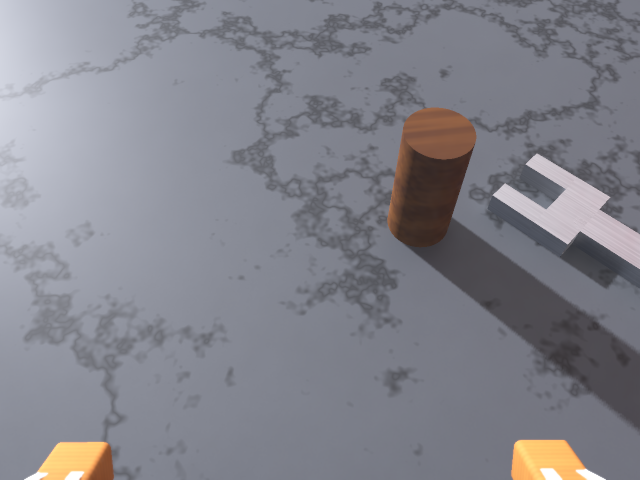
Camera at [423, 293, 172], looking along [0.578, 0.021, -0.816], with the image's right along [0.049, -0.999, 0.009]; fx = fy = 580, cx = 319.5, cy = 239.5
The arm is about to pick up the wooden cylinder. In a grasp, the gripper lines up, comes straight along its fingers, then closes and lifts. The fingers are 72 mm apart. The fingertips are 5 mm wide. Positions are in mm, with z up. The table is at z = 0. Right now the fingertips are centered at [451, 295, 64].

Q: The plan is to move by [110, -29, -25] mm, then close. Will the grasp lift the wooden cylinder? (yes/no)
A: yes
